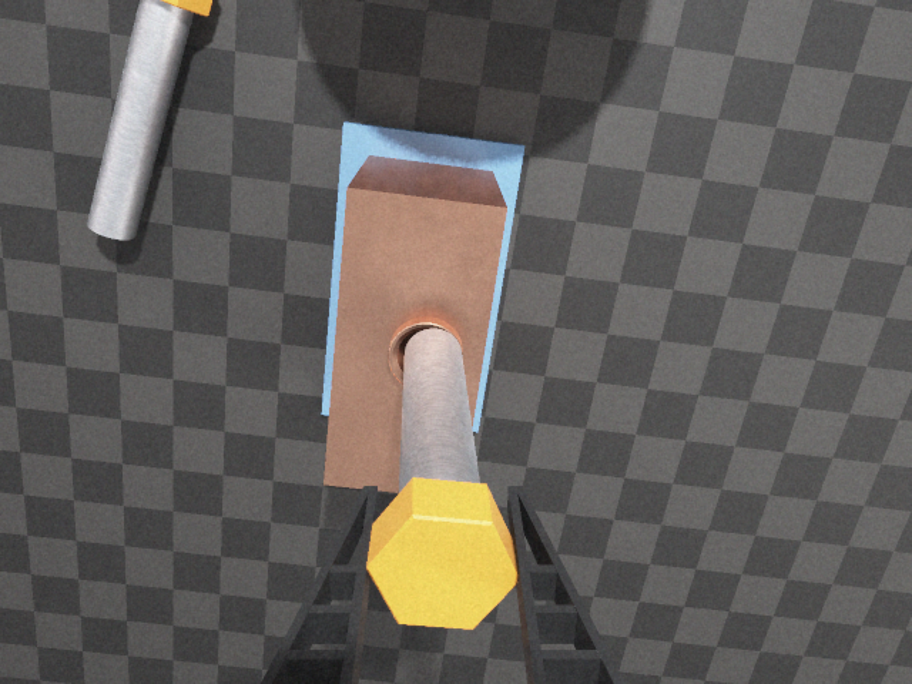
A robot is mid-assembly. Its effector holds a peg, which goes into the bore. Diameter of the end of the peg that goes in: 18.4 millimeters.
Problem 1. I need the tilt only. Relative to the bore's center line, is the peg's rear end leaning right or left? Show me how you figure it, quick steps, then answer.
Tip at (433,355)
50 mm back along its center line: (436,432)
If it were straight, that would be at (430,430)
The difference has a component of 6.3 px right
At about 3.9 px/mm, that's 6.3 / 3.9 = 1.6 mm
Its rear end leans asin(1.6 / 50) = 2° that way, so its tip points left
Final answer: right

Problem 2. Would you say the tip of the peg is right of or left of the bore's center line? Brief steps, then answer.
Tip at (433,355), bore at (425,358)
Gap along the axis ≈ 5.9 mm
Pushed straight in, it lands at (433,348)
Its miss has a component of 7.3 px right
Scale that way ≈ 3.06 px/mm
Offset = 7.3 / 3.06 = 2.4 mm
Final answer: right

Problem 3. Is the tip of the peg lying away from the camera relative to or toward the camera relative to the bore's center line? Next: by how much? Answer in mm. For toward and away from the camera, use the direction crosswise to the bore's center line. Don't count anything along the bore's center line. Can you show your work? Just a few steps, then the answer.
Tip at (433,355), bore at (425,358)
Gap along the axis ≈ 5.9 mm
Pushed straight in, it lands at (433,348)
Its miss has a component of 10.4 px toward the camera
Scale that way ≈ 2.82 px/mm
Offset = 10.4 / 2.82 = 3.7 mm
Final answer: toward, 3.7 mm
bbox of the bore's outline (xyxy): [396, 331, 454, 384]
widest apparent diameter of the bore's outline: 58 px
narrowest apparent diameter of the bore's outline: 53 px
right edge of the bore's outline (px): (454,359)
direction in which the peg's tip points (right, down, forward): [-0.03, -0.38, 0.93]
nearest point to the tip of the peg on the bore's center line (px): (425,365)
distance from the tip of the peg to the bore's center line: 4.4 mm
